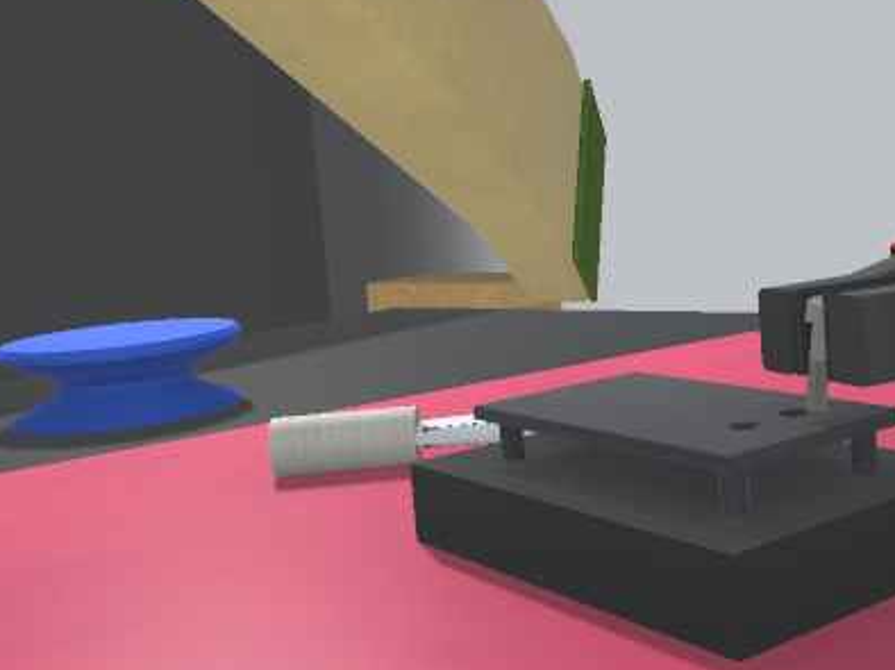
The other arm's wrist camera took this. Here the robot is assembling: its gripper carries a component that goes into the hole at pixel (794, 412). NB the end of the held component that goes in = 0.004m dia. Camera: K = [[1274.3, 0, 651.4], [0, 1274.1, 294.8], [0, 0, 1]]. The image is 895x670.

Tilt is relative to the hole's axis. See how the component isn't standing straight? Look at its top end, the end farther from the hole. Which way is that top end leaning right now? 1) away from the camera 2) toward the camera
2

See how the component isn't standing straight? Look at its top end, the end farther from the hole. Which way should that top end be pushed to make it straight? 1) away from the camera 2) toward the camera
1

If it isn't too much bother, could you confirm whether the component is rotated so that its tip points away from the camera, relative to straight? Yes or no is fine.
Yes

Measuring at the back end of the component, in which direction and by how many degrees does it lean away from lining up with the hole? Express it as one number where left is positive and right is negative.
-9°

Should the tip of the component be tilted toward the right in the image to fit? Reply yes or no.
yes

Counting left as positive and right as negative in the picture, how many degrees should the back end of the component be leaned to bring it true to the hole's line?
9°

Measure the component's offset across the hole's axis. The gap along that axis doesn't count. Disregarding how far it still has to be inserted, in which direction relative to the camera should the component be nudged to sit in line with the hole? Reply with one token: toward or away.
away

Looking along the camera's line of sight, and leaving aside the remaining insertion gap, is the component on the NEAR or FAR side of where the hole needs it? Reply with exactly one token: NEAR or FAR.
NEAR

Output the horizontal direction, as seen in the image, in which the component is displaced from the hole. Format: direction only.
right

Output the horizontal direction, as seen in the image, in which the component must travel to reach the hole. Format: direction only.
left

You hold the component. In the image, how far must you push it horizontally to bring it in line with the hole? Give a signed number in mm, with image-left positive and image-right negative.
+3.8 mm
